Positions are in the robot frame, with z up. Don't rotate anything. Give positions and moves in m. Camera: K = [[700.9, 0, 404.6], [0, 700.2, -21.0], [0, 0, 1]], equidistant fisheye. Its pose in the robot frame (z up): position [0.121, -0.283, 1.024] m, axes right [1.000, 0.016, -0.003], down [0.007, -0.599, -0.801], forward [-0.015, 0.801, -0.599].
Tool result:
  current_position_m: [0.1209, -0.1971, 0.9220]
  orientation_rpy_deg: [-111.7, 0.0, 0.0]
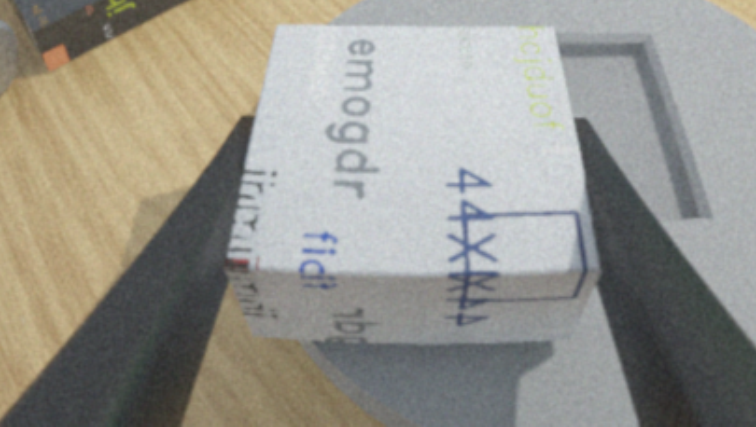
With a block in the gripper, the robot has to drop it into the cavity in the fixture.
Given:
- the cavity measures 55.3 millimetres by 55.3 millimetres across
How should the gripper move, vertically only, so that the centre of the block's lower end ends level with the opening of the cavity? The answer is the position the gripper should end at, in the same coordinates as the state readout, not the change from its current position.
[0.1209, -0.1971, 0.9191]
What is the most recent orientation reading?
[-111.7, 0.0, 0.0]
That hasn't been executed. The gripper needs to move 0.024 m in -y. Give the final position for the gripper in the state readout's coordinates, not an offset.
[0.1209, -0.2211, 0.9220]
